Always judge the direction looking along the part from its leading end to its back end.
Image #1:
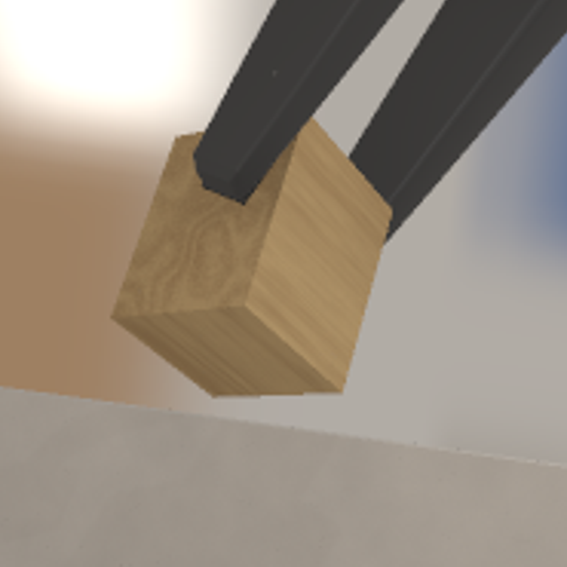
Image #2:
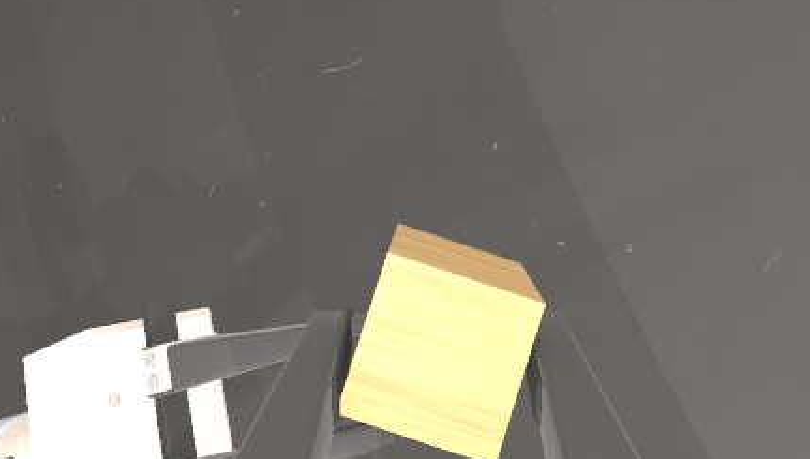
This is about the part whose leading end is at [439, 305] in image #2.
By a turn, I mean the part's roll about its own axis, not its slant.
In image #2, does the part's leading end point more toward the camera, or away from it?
Away
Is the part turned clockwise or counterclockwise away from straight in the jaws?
Counterclockwise
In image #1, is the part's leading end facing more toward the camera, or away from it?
Toward
